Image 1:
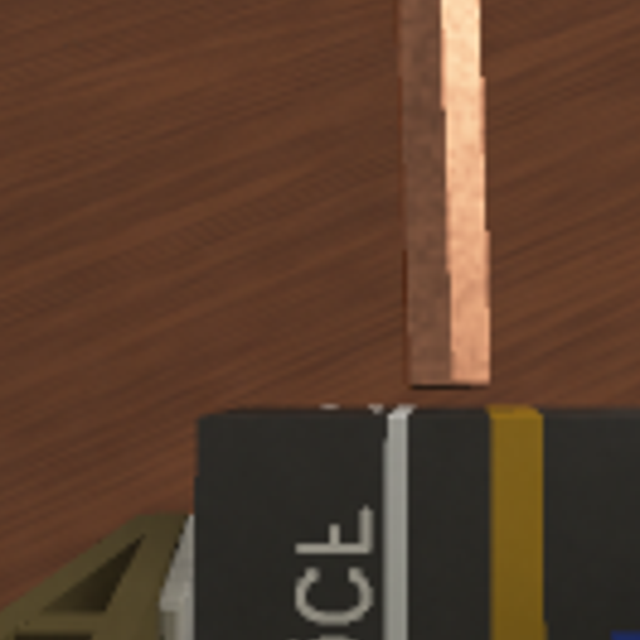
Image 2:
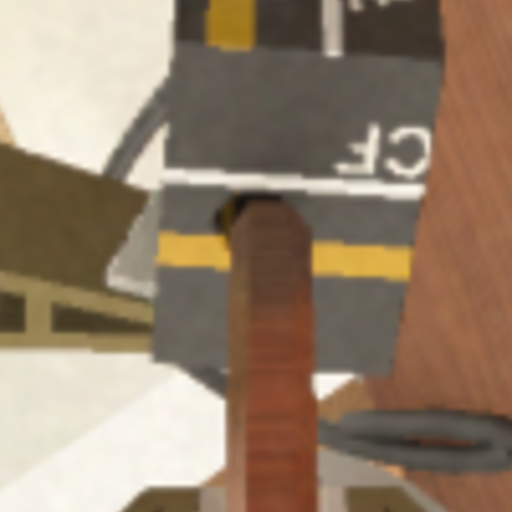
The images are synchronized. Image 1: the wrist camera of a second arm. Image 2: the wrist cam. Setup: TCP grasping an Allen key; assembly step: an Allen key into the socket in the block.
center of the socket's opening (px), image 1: (465, 413)
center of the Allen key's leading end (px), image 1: (448, 388)
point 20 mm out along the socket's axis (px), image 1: (465, 179)
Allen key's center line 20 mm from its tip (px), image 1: (441, 157)
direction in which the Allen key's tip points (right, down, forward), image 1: [0.03, 1.00, -0.08]
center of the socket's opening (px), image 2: (255, 223)
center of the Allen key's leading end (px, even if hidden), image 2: (270, 227)
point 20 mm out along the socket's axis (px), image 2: (253, 368)
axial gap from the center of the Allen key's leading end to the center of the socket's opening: 2.0 mm
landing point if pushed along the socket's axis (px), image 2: (270, 213)
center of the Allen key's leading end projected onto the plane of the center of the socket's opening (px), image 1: (448, 412)
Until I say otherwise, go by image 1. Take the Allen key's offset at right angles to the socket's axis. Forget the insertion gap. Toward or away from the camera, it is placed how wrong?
Too far away from the camera
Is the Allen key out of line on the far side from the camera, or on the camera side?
On the far side from the camera, 1.4 mm.
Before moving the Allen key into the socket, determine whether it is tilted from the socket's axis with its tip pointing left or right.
right
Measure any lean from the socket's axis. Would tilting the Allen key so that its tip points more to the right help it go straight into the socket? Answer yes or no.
no
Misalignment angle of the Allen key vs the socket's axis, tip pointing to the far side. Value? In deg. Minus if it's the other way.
0.0
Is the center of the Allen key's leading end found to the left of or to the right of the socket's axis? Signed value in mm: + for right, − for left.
-1.5
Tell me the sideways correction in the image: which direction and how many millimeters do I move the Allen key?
Right, 1.5 mm
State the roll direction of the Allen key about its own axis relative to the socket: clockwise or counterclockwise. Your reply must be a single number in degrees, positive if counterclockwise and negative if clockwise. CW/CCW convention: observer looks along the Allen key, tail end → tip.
6.6
